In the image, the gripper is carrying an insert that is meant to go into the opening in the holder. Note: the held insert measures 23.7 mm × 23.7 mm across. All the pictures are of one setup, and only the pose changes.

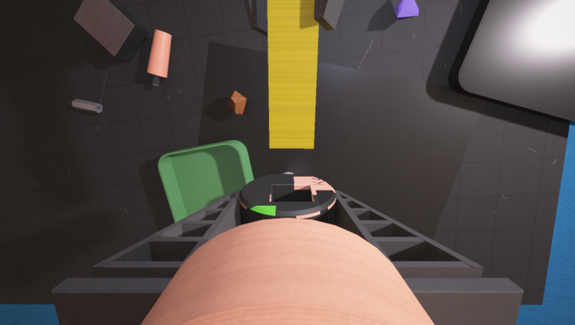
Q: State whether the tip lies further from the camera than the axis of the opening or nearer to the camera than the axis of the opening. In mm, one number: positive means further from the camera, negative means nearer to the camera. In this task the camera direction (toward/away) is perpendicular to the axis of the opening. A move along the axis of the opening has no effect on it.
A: 6.3
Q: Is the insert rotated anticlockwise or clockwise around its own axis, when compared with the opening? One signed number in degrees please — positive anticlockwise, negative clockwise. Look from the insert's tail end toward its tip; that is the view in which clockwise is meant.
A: 0

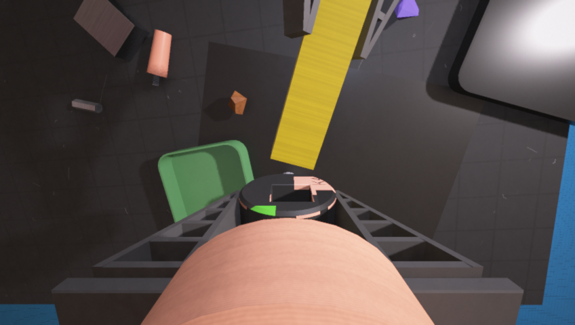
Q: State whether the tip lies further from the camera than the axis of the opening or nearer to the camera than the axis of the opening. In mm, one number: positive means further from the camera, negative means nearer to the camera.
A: 1.9
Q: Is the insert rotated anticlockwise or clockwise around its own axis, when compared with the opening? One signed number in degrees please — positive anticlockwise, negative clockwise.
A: 1

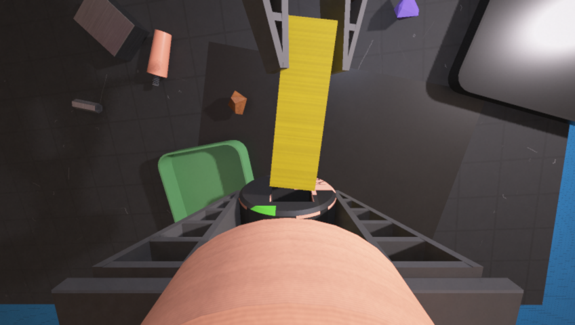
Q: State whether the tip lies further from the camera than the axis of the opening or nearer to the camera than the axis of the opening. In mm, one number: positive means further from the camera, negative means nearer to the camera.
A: -3.8
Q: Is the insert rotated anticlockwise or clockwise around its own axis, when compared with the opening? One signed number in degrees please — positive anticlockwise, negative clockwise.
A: -2
